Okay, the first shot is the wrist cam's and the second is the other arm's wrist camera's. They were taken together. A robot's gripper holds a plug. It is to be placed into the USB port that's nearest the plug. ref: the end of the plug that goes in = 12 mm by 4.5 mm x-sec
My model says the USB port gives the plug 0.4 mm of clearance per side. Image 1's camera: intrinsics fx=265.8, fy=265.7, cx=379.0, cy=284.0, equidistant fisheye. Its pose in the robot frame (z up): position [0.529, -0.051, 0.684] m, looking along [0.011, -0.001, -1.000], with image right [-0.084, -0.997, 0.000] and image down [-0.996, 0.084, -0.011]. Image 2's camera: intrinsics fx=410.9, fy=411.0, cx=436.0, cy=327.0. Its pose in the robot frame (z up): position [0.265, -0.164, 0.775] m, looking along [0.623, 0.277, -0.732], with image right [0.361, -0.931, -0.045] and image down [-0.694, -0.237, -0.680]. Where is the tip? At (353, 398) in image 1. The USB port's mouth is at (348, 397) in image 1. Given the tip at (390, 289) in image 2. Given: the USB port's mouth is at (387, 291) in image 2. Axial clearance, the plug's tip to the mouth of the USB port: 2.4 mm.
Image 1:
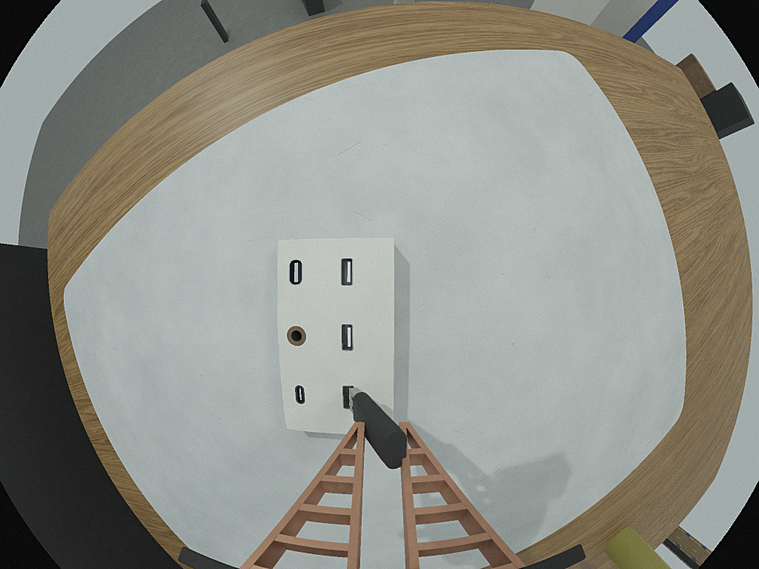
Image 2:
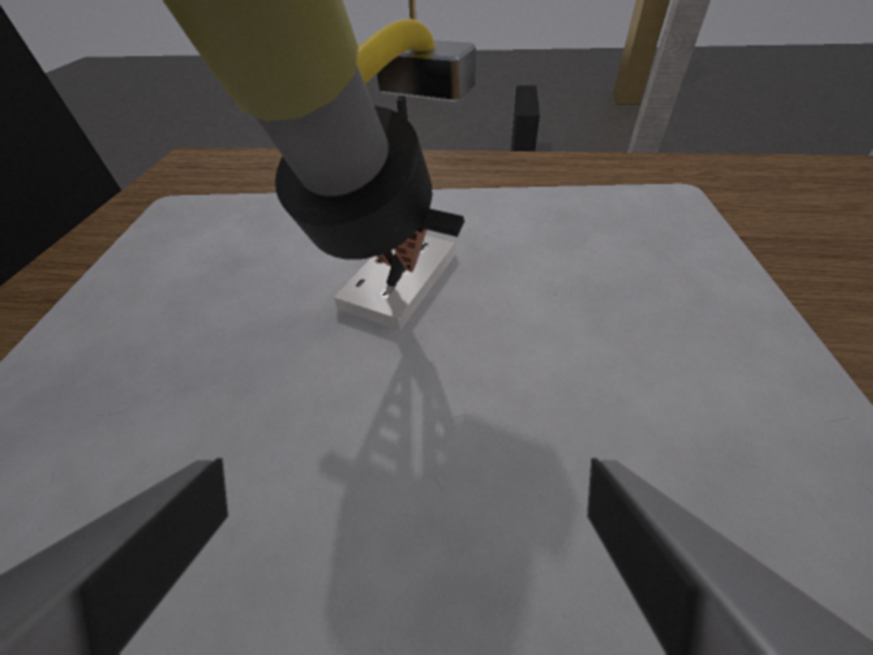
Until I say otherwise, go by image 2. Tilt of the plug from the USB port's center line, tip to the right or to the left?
left
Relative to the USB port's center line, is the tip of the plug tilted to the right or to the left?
left
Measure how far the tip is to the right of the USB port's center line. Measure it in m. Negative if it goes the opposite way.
0.003
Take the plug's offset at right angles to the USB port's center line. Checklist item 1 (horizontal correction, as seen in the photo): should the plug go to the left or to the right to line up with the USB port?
Left
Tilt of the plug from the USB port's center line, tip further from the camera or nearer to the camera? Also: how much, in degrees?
further, 12 degrees
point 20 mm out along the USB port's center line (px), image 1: (343, 415)
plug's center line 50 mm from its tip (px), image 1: (394, 448)
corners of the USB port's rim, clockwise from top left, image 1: (343, 386), (353, 386), (354, 408), (343, 408)
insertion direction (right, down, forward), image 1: [0.00, 0.01, 1.00]
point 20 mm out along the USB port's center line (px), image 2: (383, 271)
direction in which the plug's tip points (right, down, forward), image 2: [-0.29, 0.55, 0.78]
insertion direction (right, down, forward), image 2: [0.04, 0.68, 0.73]
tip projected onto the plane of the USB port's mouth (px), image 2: (390, 291)
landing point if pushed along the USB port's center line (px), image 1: (354, 396)
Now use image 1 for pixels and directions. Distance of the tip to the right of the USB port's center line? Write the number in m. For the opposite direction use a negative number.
0.003
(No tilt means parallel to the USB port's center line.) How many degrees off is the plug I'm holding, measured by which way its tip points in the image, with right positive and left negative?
-20°
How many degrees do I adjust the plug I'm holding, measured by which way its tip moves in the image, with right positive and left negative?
20°
